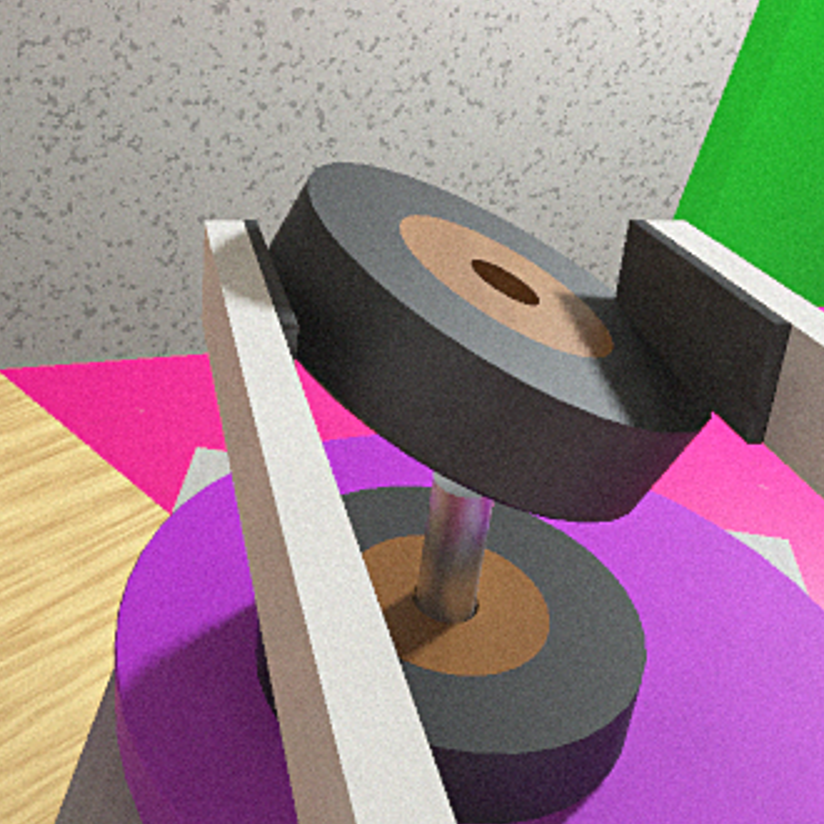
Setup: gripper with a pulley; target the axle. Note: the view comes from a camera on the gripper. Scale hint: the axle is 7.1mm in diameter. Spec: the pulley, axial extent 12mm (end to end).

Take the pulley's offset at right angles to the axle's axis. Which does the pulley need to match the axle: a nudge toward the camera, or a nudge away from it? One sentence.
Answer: It needs a nudge away from the camera.

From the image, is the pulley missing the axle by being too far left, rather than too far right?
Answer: Yes

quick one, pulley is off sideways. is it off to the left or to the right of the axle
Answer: to the left

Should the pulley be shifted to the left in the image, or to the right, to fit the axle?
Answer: It should be shifted to the right.

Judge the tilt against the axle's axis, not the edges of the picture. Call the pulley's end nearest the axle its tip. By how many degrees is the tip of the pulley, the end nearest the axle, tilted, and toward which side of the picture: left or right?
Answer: 24° to the left

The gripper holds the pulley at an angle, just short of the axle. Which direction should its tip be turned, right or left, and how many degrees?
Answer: Right, 24 degrees
